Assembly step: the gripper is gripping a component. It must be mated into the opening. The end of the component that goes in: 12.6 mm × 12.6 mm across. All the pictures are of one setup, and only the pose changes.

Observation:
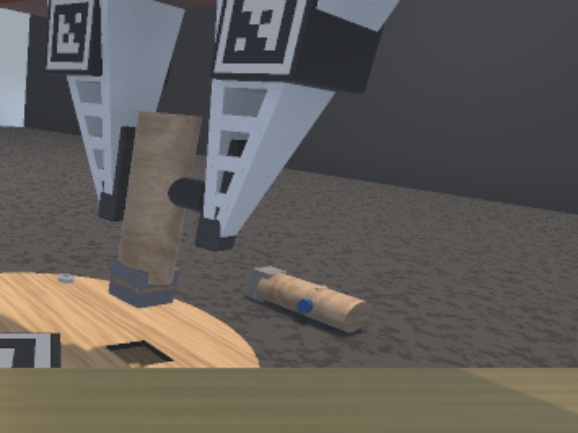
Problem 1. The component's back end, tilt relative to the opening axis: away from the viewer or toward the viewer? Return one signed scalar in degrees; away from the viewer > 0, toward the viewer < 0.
0

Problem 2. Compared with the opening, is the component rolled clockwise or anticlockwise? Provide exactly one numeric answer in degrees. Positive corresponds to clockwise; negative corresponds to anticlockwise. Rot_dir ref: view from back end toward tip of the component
-6

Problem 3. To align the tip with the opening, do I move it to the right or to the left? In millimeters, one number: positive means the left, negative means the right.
-2

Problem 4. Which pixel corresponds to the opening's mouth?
(138, 353)

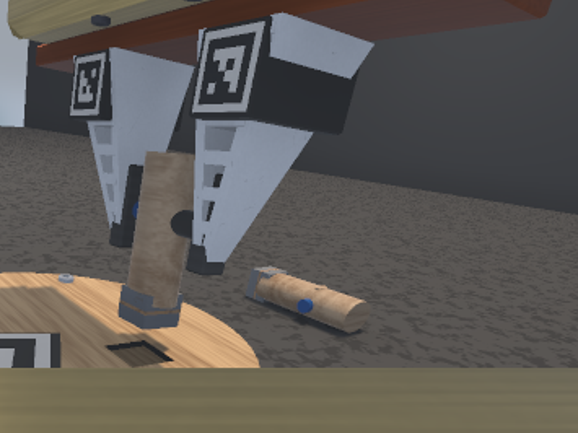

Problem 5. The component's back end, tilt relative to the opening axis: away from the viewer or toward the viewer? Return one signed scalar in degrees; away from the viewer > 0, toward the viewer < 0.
+4

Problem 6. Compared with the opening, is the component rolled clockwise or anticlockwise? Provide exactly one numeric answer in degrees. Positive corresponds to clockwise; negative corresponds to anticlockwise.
-1

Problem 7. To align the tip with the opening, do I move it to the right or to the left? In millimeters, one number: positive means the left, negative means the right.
+1

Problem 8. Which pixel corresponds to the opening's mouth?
(138, 353)

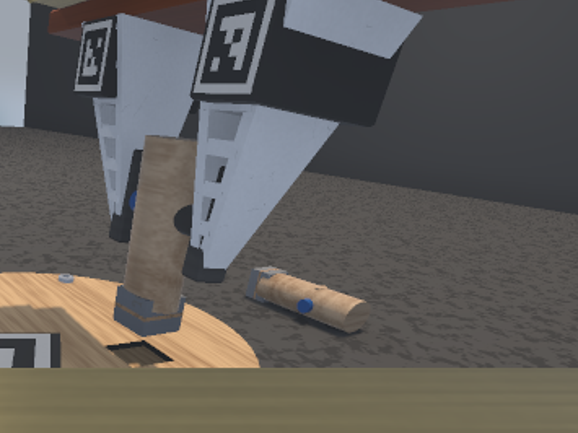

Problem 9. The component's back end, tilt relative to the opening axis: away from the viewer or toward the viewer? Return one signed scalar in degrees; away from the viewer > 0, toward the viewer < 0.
0

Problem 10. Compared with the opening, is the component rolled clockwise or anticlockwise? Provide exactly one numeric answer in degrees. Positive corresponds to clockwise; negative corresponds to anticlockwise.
-3

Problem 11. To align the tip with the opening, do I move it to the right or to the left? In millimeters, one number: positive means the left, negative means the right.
+1

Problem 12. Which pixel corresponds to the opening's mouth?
(138, 353)

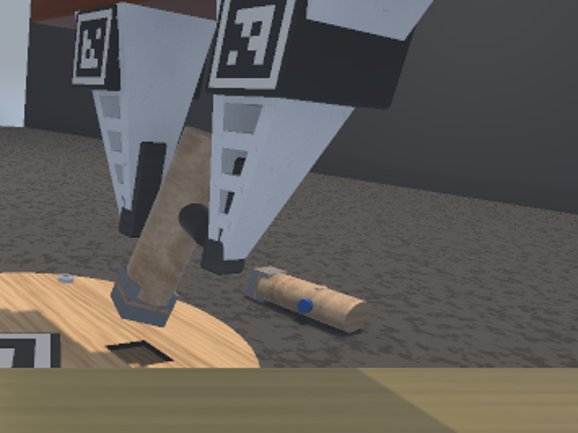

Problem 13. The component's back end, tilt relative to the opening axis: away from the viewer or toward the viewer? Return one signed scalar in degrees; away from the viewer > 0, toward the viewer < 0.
-3

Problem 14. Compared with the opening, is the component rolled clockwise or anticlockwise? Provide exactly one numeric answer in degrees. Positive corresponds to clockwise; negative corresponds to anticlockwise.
+18

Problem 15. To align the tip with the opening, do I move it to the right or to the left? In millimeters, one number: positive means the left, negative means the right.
-3

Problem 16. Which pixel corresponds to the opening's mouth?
(138, 353)

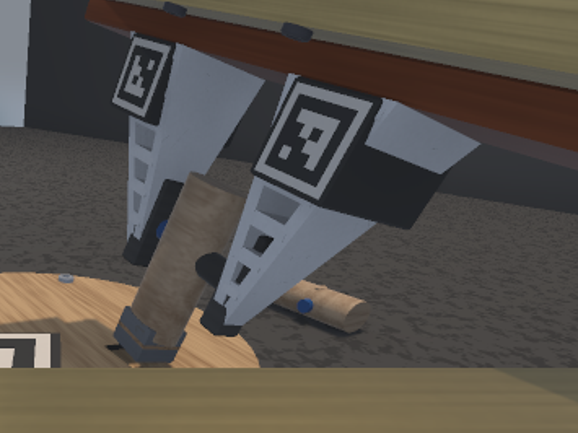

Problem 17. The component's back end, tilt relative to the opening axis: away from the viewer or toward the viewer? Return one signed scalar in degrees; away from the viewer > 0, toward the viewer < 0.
-2

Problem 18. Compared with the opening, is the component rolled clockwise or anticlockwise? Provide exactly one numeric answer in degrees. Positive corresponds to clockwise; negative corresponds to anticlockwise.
0

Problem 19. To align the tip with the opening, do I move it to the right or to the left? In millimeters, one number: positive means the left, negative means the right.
+1

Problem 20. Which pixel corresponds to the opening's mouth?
(138, 353)

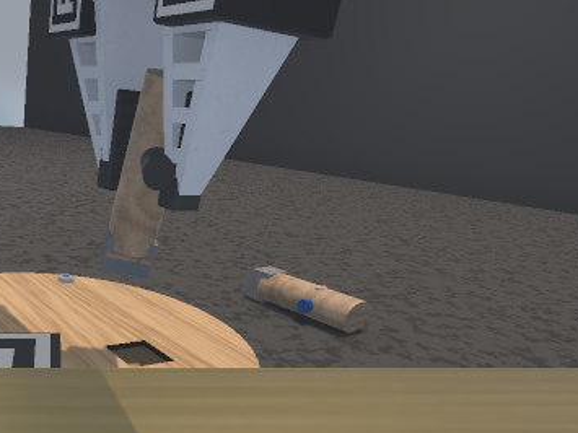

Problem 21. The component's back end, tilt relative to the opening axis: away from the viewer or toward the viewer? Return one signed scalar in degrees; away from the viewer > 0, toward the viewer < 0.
-9

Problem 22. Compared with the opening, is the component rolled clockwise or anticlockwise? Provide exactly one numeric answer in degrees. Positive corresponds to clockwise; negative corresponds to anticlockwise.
+31

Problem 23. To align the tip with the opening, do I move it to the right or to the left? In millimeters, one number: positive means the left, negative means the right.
-8

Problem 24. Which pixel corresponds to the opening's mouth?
(138, 353)

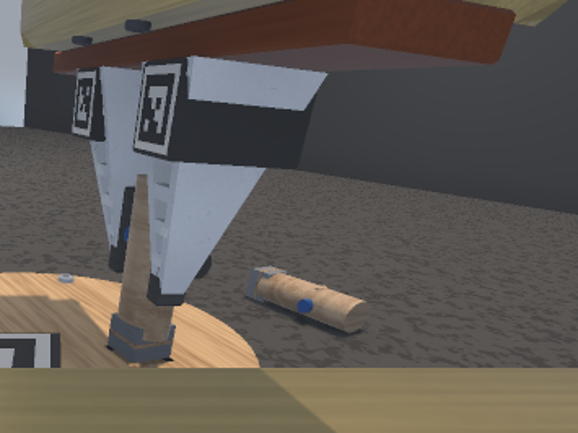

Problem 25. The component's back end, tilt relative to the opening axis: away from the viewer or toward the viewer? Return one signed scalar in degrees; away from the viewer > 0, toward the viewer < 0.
0

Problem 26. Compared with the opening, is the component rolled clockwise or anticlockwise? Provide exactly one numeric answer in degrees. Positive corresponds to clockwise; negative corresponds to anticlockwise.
0

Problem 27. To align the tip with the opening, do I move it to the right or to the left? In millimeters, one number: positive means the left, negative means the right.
0

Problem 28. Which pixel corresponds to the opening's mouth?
(138, 353)

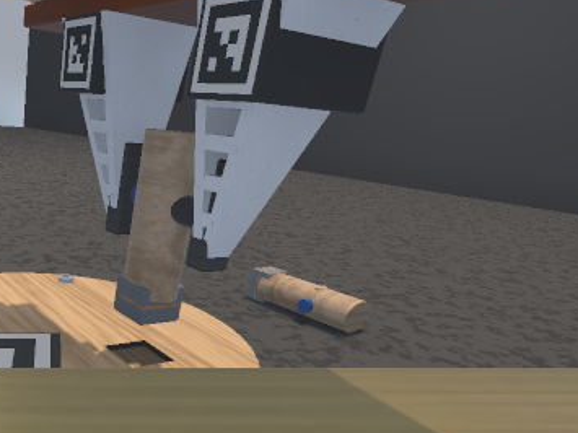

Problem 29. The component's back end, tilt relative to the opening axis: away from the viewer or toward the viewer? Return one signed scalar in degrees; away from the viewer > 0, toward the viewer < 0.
0

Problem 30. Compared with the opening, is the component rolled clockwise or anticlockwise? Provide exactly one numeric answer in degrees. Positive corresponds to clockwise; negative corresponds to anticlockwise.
0

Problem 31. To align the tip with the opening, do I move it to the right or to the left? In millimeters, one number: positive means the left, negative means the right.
0

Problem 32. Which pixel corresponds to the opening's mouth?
(138, 353)
